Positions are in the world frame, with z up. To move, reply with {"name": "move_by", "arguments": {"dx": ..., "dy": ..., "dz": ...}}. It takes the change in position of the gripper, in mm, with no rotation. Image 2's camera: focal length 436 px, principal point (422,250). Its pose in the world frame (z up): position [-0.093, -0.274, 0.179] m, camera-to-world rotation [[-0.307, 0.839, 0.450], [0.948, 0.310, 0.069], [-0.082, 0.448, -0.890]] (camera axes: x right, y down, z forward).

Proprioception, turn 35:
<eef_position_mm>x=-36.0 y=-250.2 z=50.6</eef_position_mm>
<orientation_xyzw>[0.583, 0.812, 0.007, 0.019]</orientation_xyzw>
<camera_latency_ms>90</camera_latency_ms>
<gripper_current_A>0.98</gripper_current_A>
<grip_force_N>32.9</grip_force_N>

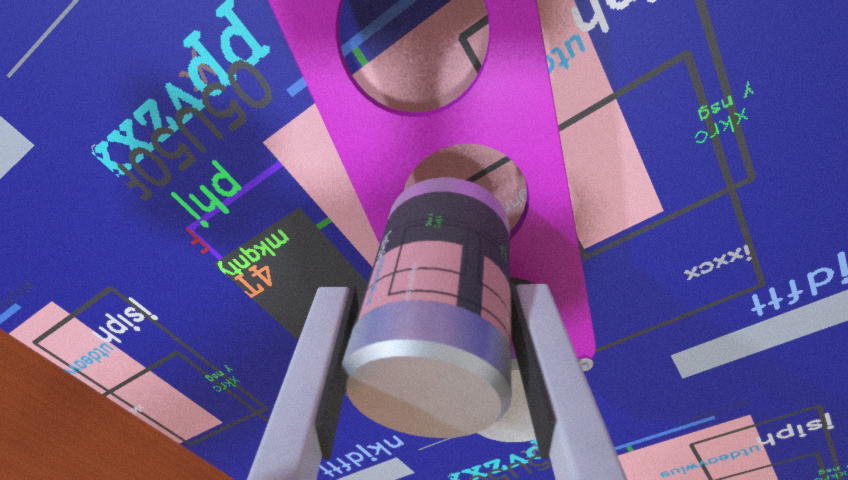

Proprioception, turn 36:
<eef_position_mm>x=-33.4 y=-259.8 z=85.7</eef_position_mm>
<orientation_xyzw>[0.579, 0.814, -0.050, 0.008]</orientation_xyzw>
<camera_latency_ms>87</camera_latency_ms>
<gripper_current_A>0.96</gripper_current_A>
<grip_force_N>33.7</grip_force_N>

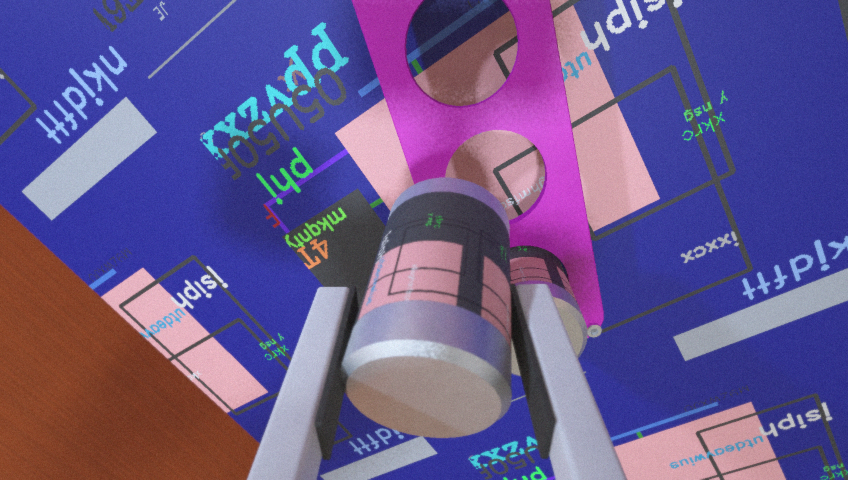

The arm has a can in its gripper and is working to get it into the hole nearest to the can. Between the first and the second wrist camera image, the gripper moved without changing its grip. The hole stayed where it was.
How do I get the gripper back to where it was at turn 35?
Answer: {"name": "move_by", "arguments": {"dx": -2.6, "dy": 9.6, "dz": -35.1}}
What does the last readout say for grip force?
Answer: 33.7 N
